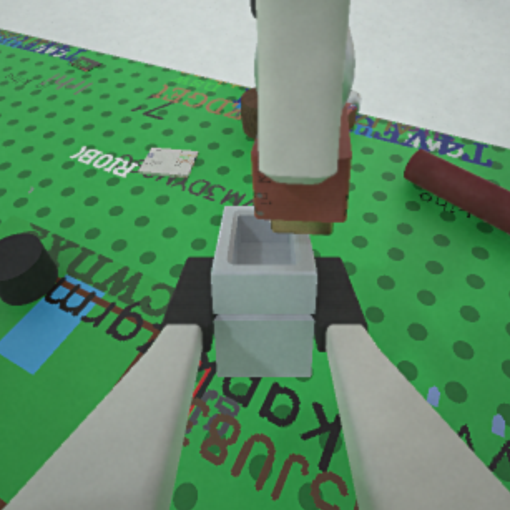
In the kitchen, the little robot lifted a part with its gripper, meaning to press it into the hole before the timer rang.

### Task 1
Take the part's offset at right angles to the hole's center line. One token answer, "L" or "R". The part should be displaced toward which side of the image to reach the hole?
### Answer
L

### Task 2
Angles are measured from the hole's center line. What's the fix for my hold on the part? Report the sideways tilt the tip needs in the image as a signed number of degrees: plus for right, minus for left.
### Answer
-2°

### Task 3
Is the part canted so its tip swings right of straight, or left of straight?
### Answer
Right

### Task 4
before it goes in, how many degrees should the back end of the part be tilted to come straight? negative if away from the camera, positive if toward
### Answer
-8°

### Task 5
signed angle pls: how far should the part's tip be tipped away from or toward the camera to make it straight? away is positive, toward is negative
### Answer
-8°

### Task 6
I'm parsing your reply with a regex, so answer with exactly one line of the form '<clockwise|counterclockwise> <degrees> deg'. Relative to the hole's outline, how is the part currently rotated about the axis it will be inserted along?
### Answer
clockwise 7 deg

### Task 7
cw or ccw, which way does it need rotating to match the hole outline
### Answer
ccw
